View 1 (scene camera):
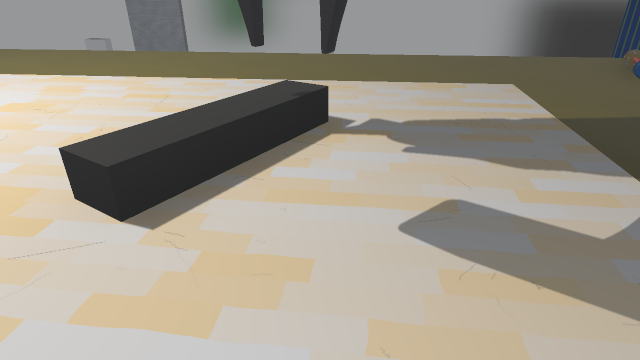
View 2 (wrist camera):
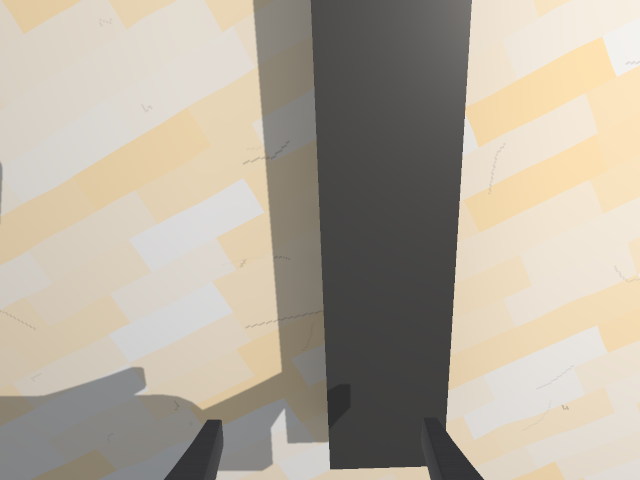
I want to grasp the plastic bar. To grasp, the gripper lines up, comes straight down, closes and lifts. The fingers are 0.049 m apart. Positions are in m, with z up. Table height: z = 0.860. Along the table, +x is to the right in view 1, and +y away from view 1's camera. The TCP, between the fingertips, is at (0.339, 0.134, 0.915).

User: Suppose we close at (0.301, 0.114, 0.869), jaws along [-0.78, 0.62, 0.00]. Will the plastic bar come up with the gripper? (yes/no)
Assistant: yes
